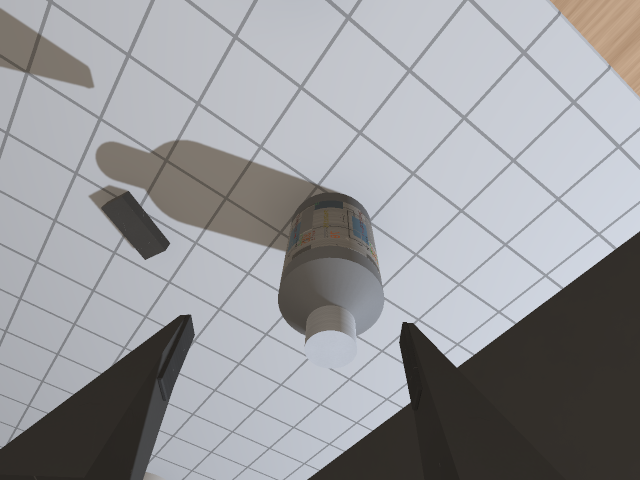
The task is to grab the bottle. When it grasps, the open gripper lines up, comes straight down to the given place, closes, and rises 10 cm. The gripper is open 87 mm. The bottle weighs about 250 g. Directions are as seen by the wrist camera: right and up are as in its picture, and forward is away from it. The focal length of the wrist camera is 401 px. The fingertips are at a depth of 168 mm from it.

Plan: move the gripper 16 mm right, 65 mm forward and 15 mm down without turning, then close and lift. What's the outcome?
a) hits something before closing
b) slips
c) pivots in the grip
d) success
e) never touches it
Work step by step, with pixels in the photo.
Open fingertips: [255, 326] and [405, 332]
Their height above the table: 111 mm
Way in: clear.
The fingers overlap it by 21 mm from their tips.
Width at the pads: 27 mm
Once gripped, the pads press on it head-on.
Weight: about 250 g
Center of mass: [330, 266], 5 mm horizontally from the middle of where it's gripped
The pads can hold that.
Answer: d

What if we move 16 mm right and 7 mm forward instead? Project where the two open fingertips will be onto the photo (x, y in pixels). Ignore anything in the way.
[235, 321] and [434, 328]

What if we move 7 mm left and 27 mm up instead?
[176, 260] and [383, 267]

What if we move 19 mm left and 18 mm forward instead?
[164, 316] and [351, 323]

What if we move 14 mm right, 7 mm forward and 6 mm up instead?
[230, 308] and [429, 315]

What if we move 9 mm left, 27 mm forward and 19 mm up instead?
[192, 274] and [371, 280]

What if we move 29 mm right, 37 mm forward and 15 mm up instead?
[272, 280] and [443, 286]

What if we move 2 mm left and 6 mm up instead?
[187, 311] and [395, 318]
